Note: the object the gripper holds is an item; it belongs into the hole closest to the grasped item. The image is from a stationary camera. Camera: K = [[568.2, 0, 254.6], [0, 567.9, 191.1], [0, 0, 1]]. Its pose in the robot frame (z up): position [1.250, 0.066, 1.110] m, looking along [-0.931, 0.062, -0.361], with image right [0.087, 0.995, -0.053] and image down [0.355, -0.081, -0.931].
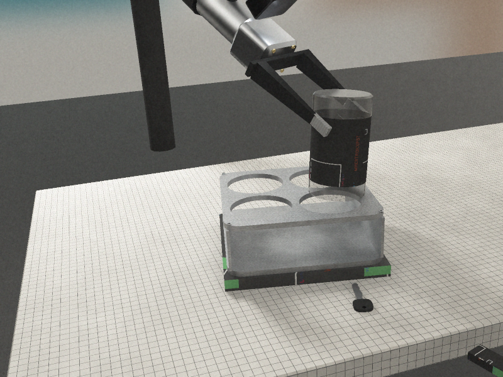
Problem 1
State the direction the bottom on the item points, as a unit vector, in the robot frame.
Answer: [0.05, -0.08, -1.00]
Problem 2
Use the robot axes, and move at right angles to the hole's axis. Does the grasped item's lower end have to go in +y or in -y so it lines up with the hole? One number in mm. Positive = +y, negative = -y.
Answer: -10.3
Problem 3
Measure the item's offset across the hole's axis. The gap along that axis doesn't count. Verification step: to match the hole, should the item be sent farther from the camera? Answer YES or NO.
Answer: NO
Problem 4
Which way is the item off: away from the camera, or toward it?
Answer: away
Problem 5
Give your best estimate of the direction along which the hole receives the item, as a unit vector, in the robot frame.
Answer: [0.00, 0.00, -1.00]
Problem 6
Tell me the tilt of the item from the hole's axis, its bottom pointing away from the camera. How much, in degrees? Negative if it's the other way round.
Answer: -4
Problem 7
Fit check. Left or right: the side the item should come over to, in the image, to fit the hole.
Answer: Left
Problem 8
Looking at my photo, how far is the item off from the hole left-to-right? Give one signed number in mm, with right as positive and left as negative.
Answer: +6.8 mm
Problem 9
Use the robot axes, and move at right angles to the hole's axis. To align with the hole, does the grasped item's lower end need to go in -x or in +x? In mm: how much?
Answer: Unclear from this view: probably between 12.0 mm +x and 23.0 mm +x. A closer look or another angle would help.
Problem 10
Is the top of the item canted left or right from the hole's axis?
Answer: Right
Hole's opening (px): [330, 201]
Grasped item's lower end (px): [336, 192]
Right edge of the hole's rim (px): [361, 201]
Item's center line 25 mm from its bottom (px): [337, 171]
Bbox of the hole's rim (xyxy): [299, 189, 361, 213]
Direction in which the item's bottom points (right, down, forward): [-0.02, 0.95, 0.31]
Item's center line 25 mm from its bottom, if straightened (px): [336, 171]
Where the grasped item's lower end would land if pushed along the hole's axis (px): [336, 195]
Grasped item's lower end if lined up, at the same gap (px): [330, 198]
